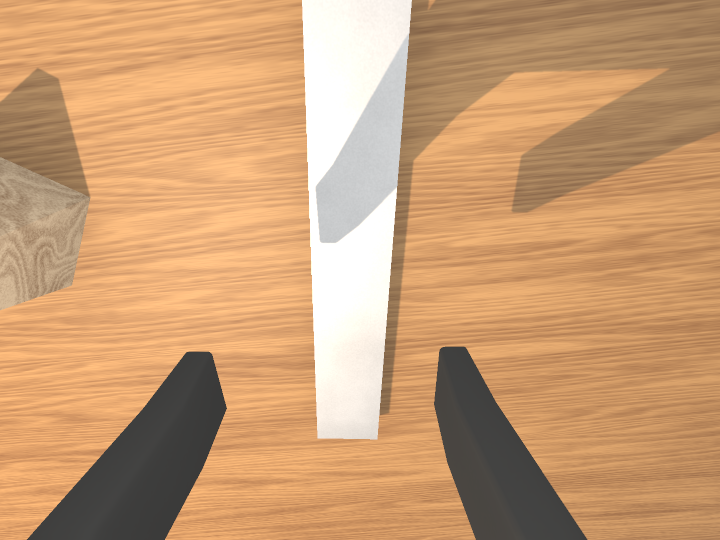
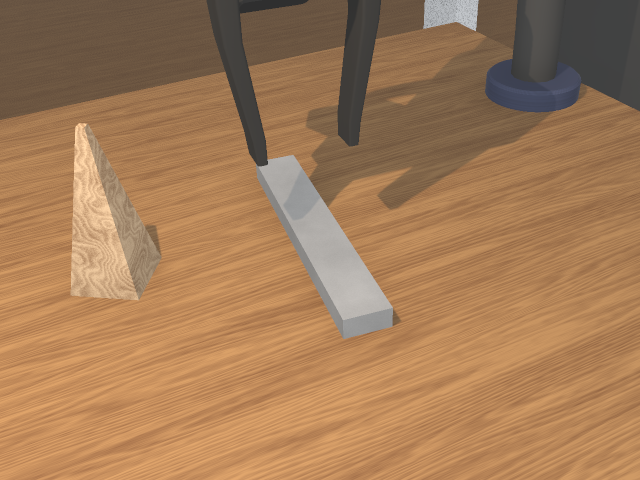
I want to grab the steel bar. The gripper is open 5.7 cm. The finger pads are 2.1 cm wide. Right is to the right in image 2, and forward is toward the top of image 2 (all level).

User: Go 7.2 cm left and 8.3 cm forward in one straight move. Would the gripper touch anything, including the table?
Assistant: No
